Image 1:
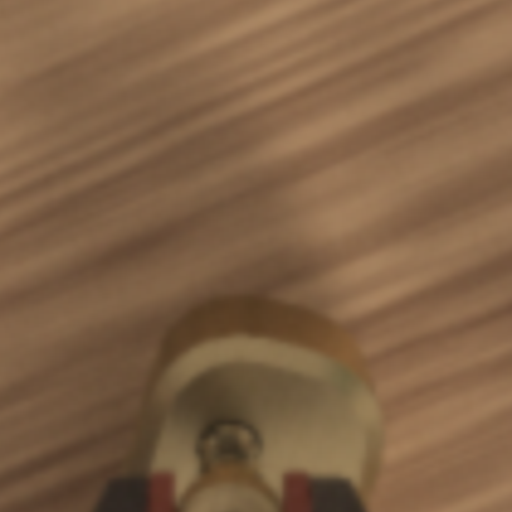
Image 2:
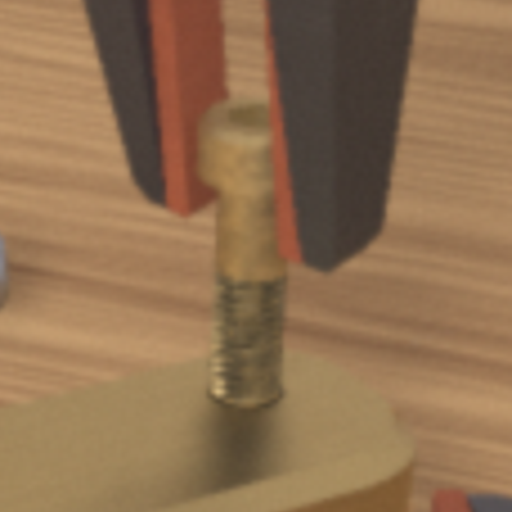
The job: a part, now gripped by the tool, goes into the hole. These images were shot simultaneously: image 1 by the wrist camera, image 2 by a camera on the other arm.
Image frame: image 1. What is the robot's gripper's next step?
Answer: It's lined up and straight, so slide it straight in.

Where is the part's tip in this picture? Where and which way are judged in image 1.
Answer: [229, 453]

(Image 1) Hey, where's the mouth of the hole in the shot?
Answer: [229, 451]

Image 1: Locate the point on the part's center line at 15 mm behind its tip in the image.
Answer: [229, 505]

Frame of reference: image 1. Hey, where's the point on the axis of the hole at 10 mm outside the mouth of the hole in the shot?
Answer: [229, 484]

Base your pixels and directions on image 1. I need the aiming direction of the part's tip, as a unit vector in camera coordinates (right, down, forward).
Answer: [0.00, -0.25, 0.97]

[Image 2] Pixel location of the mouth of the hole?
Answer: [245, 390]

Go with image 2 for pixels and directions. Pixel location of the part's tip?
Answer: [243, 389]

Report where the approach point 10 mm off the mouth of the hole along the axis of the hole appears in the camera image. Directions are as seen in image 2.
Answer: [251, 278]

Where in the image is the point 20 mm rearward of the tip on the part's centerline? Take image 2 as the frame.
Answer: [257, 159]

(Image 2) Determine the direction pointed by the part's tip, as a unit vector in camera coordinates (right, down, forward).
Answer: [-0.02, 0.89, 0.45]

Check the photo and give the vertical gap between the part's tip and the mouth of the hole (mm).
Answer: 0.2 mm

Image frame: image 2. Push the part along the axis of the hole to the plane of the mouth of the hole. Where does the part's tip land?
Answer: [243, 391]

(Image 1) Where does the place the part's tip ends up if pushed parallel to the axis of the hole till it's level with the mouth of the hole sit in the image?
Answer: [229, 453]
